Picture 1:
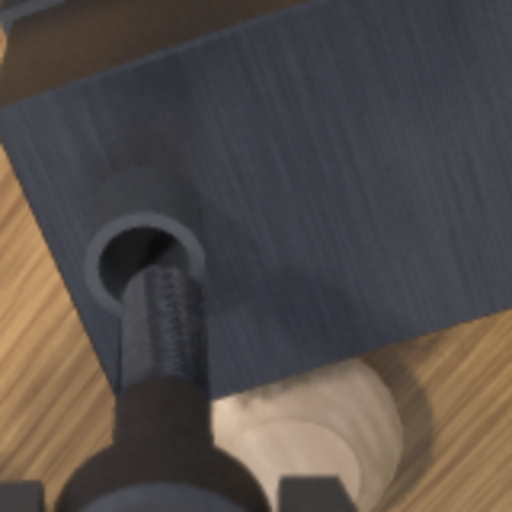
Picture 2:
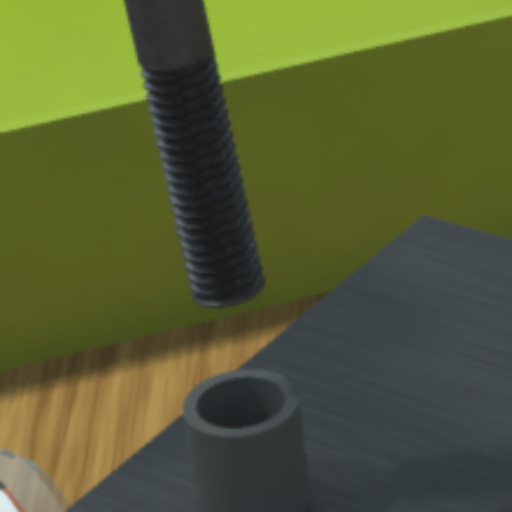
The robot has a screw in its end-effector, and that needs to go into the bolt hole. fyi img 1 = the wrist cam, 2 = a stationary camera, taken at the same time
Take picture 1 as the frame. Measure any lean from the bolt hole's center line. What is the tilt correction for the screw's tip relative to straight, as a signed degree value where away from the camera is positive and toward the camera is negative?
-7°
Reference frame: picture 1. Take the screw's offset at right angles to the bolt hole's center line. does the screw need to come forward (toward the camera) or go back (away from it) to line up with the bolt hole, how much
back, 2 mm
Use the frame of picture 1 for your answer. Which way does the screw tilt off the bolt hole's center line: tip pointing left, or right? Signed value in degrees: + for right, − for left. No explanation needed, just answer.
1
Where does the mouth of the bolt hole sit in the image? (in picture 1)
[144, 268]
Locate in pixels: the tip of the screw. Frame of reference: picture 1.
[163, 301]
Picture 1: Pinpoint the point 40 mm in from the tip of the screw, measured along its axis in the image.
[162, 497]
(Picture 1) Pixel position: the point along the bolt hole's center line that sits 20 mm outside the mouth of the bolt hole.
[144, 365]
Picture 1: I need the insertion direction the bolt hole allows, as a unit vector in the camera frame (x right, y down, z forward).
[-0.02, -0.58, 0.82]
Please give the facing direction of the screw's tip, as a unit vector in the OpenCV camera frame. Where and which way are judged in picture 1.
[0.00, -0.47, 0.88]
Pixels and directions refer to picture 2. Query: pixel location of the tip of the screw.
[229, 291]
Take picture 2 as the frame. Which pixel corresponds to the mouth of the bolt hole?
[240, 402]
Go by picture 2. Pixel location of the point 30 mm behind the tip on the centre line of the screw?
[169, 26]
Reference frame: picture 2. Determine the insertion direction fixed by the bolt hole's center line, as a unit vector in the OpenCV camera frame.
[0.11, 0.83, 0.54]
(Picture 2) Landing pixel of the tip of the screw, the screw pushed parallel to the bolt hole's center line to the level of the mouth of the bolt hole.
[242, 386]
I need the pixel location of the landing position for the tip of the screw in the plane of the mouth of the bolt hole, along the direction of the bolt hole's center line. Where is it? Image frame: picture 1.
[161, 247]
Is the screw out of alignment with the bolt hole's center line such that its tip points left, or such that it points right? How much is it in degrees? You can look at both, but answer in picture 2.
right, 4°
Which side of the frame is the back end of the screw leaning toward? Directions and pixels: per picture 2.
Left
